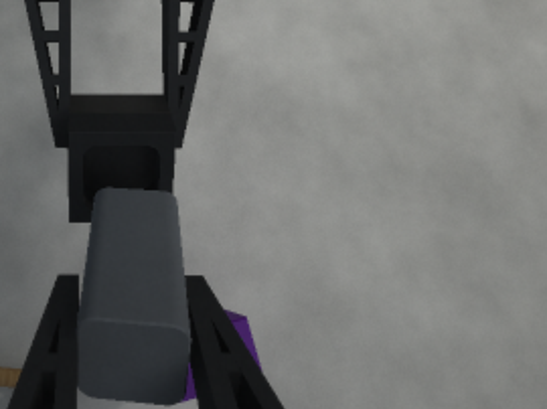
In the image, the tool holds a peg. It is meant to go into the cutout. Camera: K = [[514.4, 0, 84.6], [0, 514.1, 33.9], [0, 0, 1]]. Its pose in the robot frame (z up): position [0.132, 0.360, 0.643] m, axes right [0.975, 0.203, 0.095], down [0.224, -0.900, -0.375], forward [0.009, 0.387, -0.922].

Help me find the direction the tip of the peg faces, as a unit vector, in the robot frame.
[0.03, 0.69, -0.72]
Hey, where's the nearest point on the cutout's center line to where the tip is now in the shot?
(126, 229)
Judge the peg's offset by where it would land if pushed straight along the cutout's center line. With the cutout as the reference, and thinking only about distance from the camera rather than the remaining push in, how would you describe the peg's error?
Closer to the camera than the target
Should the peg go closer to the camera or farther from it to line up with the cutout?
Farther
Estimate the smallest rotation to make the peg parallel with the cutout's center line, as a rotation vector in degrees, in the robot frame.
[-3, 4, 4]
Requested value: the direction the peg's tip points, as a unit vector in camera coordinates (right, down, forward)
[0.10, -0.34, 0.93]
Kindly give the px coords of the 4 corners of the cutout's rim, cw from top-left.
(82, 145), (161, 145), (157, 211), (82, 211)
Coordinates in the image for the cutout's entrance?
(121, 179)
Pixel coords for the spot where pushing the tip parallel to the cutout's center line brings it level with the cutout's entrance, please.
(128, 173)
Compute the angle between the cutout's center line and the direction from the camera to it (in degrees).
34
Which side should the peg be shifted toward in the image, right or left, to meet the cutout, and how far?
Left, 2.1 mm
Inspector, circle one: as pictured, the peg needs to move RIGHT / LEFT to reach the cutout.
Left
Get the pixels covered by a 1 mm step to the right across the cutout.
3.7
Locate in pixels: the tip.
(134, 222)
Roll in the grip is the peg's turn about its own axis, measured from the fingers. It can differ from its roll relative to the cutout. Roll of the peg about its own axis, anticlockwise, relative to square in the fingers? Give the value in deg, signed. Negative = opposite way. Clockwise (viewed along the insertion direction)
0
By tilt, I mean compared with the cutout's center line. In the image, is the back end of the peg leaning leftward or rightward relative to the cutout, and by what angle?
Leftward, 6°
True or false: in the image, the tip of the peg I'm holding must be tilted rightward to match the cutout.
False
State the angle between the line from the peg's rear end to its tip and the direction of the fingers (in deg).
6
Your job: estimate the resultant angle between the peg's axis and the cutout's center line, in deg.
6
